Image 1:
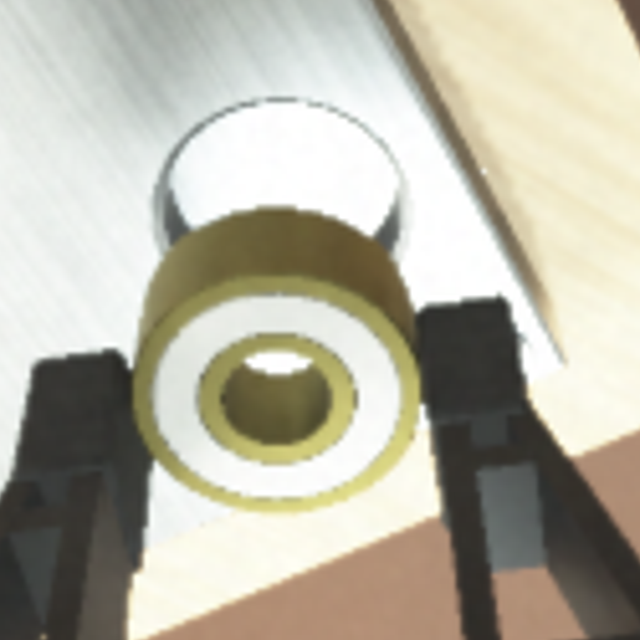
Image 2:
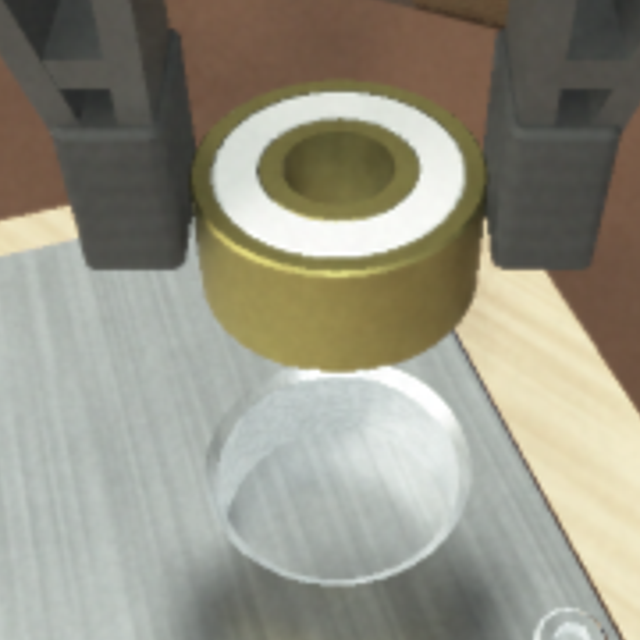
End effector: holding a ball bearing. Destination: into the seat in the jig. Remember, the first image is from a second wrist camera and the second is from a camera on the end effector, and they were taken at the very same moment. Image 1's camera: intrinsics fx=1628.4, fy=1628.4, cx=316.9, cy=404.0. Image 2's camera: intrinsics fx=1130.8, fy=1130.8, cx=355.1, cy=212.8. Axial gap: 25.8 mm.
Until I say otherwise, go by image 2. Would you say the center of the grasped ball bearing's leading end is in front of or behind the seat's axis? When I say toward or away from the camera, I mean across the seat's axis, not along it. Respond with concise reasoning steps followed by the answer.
Image 2: leading end at (340, 265), seat at (338, 463)
Image 1: leading end at (278, 327), seat at (282, 220)
Let g be the gap along the axis, d the offset away from image 2's camera, and s the offset to the right in image 2
s ≈ 0.5 mm
In image 2 it looks 17.1 mm out along the axis: 0.57 g + 0.82 d = 17.1
In image 1 it looks 9.5 mm out along the axis: 0.47 g - 0.86 d - 0.19 s = 9.5
Solving: g = 25.8 mm, d = 2.9 mm
Answer: Behind
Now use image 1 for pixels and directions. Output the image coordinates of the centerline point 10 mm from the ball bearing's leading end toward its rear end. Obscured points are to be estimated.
(277, 390)
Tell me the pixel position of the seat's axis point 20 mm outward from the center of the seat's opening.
(280, 322)
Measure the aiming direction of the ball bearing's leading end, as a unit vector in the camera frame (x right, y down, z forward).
[-0.01, -0.56, 0.83]
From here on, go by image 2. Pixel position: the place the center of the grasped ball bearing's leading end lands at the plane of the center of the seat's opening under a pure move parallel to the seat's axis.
(342, 439)
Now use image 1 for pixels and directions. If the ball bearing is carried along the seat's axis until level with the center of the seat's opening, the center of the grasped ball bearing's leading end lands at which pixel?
(281, 194)
